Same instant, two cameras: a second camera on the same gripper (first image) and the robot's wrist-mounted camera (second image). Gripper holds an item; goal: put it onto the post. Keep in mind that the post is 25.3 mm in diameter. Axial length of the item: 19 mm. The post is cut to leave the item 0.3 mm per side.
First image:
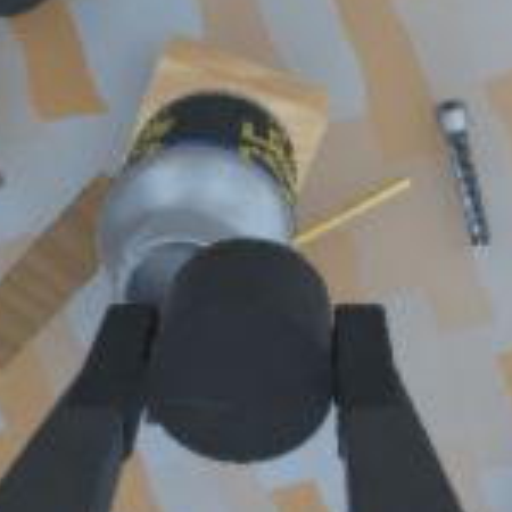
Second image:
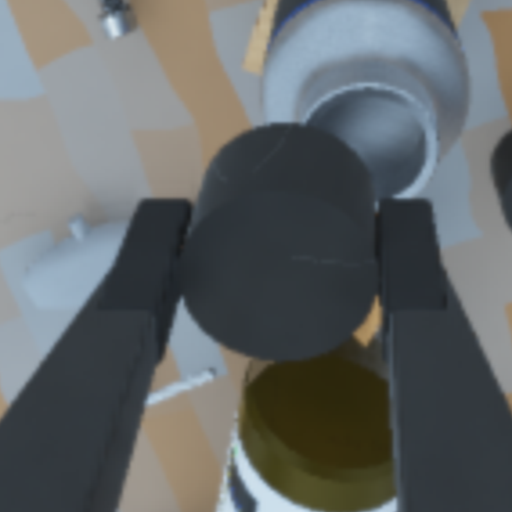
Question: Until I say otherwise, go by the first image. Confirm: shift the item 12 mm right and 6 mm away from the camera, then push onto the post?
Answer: Not yet. That move goes the wrong way. Shift the item 12 mm left and 6 mm away from the camera. Then guide it straight on.
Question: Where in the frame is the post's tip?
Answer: [180, 298]
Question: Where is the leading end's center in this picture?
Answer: [248, 310]
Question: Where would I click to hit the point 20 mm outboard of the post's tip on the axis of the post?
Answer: [161, 371]
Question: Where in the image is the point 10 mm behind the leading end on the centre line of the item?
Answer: [244, 346]
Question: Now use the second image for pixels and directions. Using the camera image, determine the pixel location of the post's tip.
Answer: [368, 150]
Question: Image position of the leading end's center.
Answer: [287, 199]
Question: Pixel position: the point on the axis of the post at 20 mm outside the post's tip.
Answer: [371, 221]
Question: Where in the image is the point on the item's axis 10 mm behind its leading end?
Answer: [283, 238]
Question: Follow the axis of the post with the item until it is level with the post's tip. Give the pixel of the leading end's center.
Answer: [291, 169]
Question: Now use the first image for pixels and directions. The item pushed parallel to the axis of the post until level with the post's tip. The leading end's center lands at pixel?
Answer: [252, 281]
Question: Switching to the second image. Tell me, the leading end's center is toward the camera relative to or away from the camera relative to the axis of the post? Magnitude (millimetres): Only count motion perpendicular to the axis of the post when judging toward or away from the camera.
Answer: 4 mm away
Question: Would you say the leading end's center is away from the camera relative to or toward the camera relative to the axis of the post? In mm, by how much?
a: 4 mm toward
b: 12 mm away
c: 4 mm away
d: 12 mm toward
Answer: c
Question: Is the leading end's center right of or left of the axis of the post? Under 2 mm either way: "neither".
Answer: Left
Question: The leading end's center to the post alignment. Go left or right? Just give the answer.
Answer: Right
